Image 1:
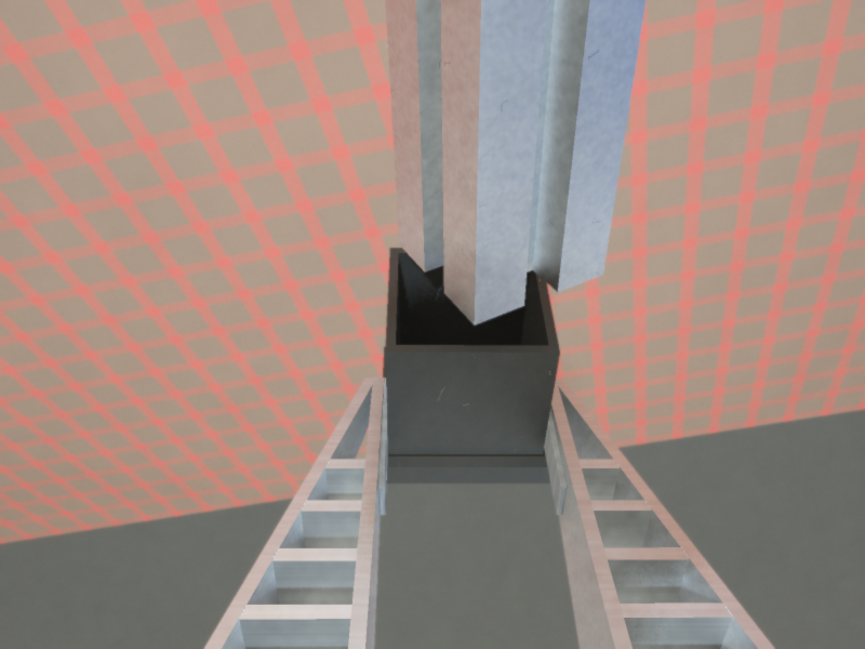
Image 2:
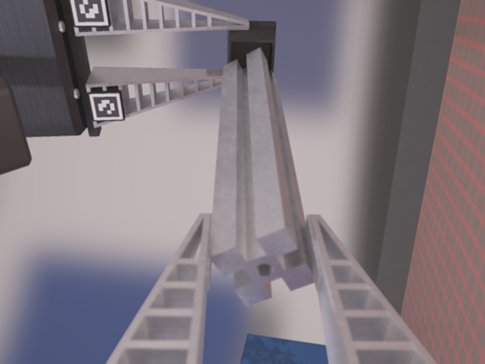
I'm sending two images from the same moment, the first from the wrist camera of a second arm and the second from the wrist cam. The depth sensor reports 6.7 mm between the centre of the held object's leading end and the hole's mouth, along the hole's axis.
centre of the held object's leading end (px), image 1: (498, 259)
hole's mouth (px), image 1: (468, 296)
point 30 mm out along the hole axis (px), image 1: (480, 97)
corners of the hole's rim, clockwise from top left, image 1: (398, 253), (532, 253), (549, 345), (395, 345)
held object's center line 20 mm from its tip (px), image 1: (504, 123)
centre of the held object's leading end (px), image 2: (250, 74)
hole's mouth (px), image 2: (251, 62)
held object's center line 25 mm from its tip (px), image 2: (252, 94)
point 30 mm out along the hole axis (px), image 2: (252, 87)
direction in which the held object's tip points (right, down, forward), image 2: [-0.01, -0.56, 0.83]
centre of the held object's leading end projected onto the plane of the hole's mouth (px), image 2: (250, 69)
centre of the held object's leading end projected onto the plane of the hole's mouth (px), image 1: (494, 297)

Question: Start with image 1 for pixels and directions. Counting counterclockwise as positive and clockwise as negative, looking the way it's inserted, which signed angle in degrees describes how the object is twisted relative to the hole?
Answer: 29°

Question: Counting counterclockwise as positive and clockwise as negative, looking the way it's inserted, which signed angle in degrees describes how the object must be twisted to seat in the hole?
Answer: -29°

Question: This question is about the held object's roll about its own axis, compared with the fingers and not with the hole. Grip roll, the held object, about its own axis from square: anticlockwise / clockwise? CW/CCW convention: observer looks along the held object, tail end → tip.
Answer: anticlockwise

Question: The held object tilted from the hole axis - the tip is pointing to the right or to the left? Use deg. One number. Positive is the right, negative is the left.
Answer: +2

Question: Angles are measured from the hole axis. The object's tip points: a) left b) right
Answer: b

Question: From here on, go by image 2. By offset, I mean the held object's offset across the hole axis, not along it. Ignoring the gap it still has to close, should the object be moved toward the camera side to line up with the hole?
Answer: Yes

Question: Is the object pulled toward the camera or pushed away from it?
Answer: pushed
